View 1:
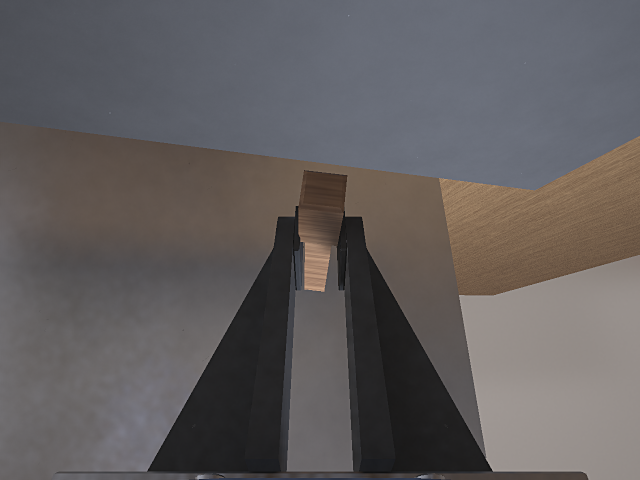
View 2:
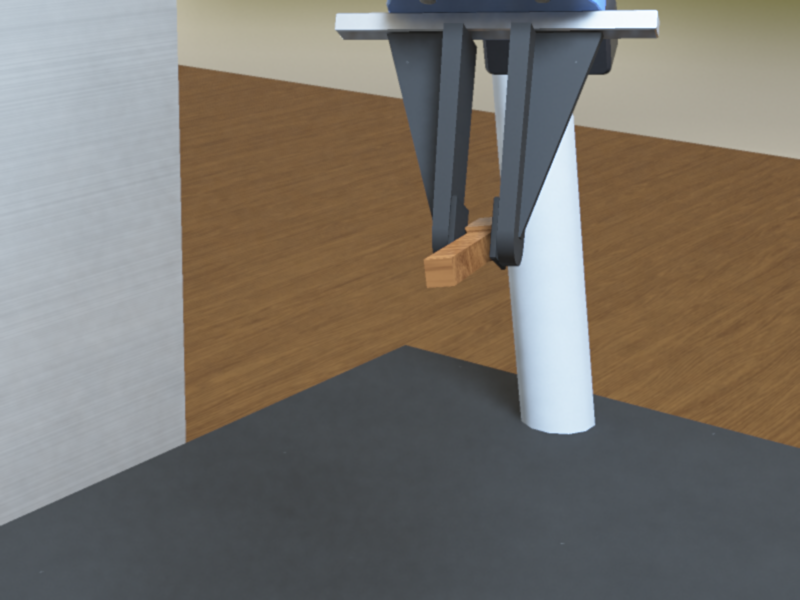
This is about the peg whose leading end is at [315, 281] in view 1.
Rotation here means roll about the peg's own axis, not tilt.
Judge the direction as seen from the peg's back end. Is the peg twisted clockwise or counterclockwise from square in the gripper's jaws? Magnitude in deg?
clockwise, 6.4°

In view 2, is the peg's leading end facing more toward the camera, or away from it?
toward

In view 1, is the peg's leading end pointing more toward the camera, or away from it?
away

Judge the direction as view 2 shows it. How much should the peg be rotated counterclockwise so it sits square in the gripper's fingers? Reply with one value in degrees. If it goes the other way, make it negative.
-6.4

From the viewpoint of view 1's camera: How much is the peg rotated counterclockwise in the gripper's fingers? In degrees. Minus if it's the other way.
-6.4
